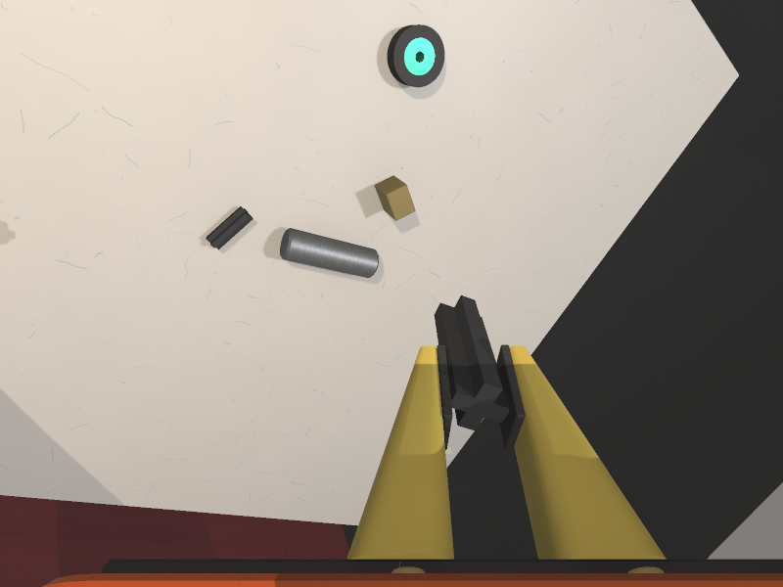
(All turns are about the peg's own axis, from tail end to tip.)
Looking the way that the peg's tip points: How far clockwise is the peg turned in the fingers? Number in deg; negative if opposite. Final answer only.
21
